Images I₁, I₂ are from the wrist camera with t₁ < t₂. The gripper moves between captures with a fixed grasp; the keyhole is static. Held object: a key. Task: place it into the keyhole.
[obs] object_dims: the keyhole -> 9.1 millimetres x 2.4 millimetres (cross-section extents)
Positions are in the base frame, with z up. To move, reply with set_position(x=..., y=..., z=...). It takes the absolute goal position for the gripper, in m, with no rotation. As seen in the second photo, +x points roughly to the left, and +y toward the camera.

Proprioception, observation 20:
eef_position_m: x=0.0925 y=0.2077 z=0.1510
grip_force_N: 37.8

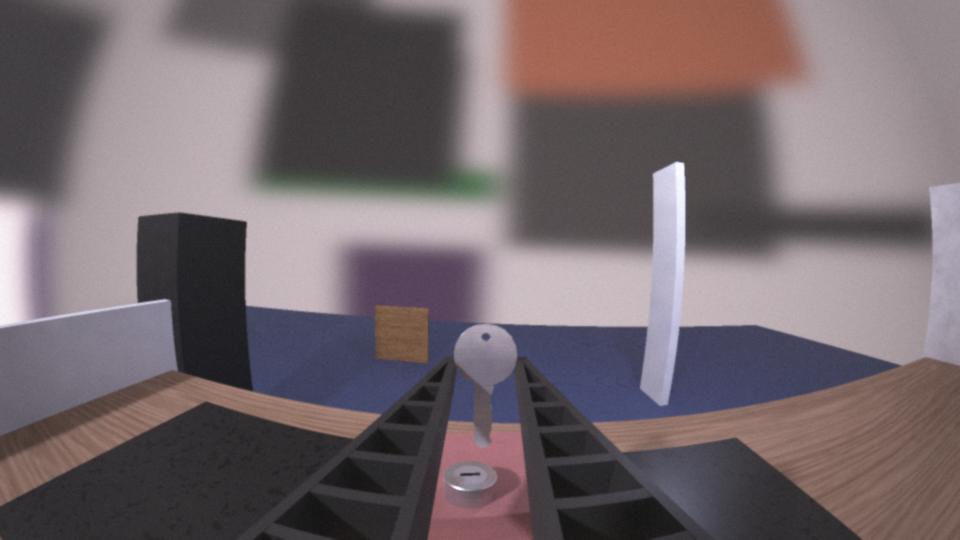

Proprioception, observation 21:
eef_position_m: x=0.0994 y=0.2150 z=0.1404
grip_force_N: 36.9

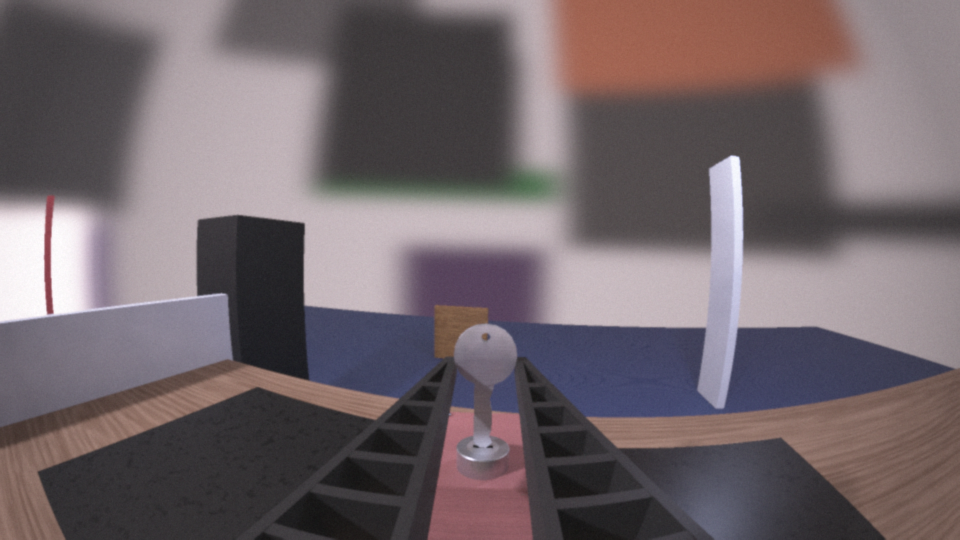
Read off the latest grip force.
36.9 N

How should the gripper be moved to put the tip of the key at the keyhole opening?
set_position(x=0.0994, y=0.2150, z=0.1402)

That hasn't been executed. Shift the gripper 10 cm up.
set_position(x=0.0994, y=0.2150, z=0.2404)
